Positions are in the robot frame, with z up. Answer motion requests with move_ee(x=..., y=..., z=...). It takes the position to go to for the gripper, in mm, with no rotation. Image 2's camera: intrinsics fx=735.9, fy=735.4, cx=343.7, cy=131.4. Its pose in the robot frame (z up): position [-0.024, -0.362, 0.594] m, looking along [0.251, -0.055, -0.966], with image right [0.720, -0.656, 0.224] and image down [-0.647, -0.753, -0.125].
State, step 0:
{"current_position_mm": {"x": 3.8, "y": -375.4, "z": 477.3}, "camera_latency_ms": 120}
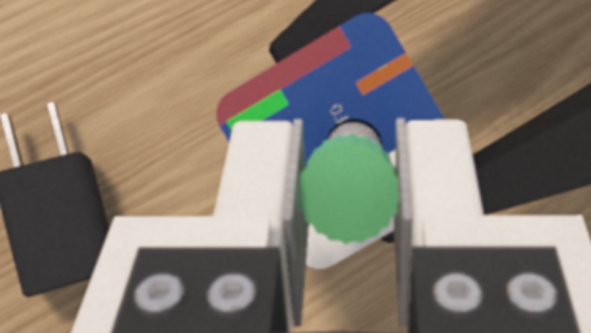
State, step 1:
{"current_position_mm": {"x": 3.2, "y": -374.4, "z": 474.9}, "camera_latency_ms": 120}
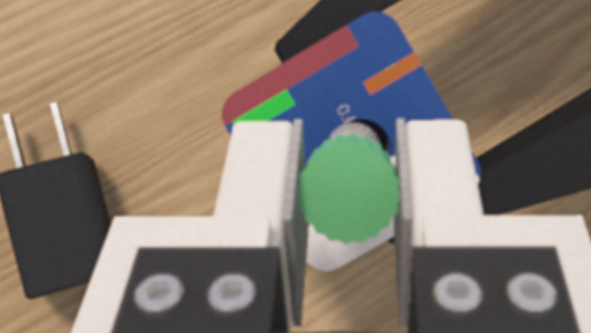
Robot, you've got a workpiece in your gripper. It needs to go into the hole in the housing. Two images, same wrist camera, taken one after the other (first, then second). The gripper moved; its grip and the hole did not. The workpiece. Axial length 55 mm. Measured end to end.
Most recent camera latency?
120 ms
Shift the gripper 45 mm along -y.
move_ee(x=3.2, y=-419.4, z=474.9)
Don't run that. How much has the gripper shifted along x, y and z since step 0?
{"x": -0.6, "y": 1.0, "z": -2.4}
